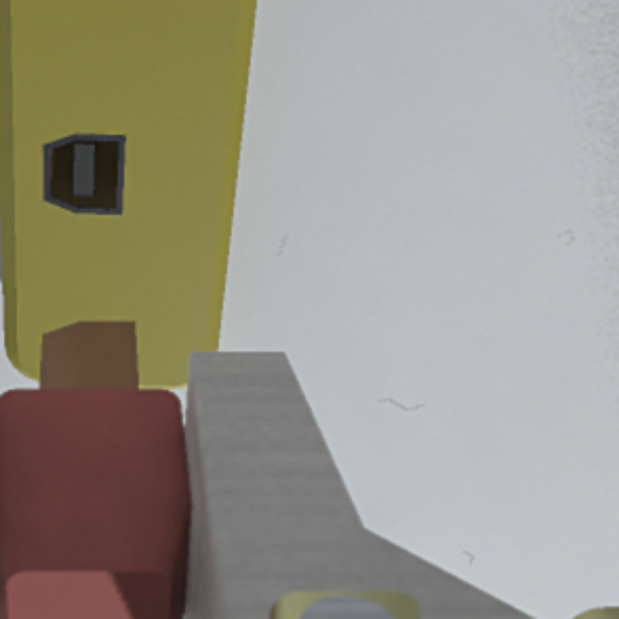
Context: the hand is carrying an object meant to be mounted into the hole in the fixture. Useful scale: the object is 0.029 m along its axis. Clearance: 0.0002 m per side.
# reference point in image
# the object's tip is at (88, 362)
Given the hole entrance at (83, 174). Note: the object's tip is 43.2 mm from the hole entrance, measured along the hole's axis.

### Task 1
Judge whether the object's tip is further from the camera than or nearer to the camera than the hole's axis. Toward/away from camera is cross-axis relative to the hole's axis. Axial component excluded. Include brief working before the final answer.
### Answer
Tip at (88, 362), hole at (83, 174)
Gap along the axis ≈ 43.2 mm
Pushed straight in, it lands at (105, 126)
Its miss has a component of 50.0 px nearer to the camera
Scale that way ≈ 8.39 px/mm
Offset = 50.0 / 8.39 = 6.0 mm
Answer: Nearer
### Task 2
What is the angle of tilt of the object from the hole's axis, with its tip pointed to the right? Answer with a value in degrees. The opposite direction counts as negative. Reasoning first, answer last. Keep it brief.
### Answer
Tip at (88, 362)
20 mm back along its center line: (88, 528)
If it were straight, that would be at (76, 538)
The difference has a component of 11.5 px to the right
At about 14.95 px/mm, that's 11.5 / 14.95 = 0.8 mm
Its back end leans asin(0.8 / 20) = 2° that way, so its tip points to the left
Answer: -2
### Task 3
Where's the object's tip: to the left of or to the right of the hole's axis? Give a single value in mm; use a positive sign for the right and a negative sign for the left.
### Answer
+1.9
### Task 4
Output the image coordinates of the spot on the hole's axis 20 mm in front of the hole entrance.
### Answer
(74, 269)
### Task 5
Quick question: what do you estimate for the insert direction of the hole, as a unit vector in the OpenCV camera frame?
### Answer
[0.04, -0.63, 0.77]
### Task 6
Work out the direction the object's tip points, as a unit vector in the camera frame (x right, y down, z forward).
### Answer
[0.00, -0.60, 0.80]
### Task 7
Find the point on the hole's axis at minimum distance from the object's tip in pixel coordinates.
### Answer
(60, 417)
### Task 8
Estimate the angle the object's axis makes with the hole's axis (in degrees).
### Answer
4°
